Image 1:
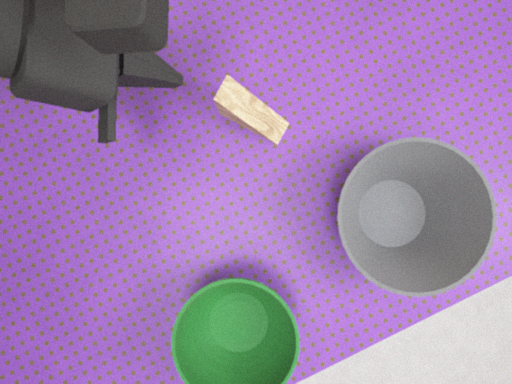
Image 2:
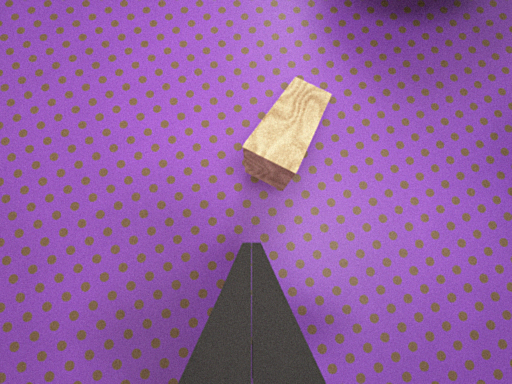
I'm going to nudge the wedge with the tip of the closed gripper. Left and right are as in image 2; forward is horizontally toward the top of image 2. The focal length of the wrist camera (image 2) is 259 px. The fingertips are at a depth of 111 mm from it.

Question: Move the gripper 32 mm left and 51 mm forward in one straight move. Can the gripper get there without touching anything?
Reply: Yes.
